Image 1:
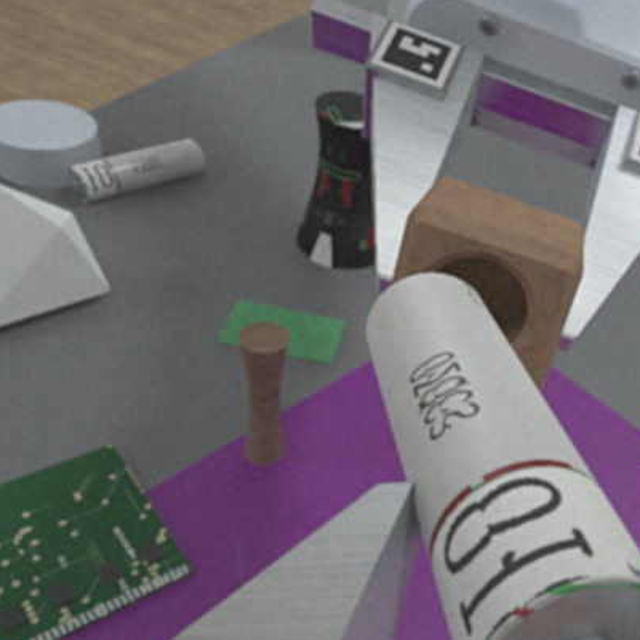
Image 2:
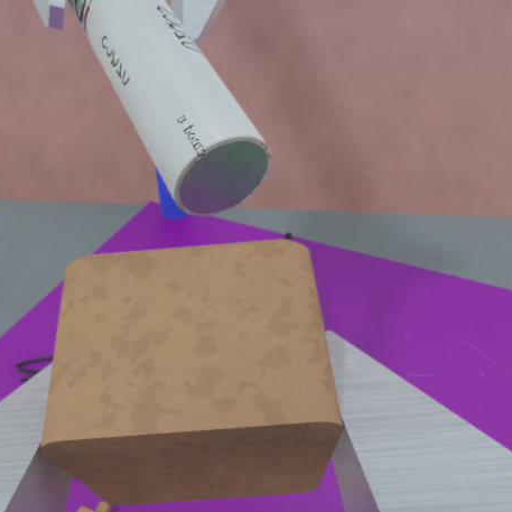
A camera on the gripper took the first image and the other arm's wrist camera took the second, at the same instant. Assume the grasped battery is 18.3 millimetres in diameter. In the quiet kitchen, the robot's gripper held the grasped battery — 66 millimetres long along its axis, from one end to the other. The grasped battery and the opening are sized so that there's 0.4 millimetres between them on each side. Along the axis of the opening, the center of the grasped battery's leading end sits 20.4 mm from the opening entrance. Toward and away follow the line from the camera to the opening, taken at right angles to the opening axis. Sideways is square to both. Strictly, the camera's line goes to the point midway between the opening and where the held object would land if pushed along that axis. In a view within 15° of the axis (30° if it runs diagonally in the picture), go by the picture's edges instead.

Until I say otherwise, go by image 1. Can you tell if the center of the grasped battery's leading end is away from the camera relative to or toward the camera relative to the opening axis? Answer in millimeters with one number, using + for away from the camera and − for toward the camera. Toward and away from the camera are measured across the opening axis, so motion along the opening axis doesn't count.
-3
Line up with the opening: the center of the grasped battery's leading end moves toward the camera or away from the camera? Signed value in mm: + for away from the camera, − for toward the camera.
3
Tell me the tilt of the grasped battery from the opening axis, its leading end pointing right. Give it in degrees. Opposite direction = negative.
-21
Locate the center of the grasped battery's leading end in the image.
[428, 328]
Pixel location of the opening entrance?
[474, 310]
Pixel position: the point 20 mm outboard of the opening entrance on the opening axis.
[456, 359]
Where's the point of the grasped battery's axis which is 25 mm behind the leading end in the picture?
[466, 412]
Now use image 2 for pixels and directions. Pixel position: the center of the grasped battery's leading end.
[224, 179]
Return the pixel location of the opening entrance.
[198, 296]
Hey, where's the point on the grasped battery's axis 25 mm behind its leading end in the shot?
[169, 90]
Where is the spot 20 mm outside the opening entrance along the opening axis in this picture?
[195, 199]
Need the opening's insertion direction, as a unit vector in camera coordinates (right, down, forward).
[0.05, 0.82, -0.57]
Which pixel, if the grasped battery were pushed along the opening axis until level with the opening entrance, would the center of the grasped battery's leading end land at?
[232, 280]
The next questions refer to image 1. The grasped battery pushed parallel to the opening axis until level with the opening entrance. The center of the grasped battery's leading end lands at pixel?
[450, 282]
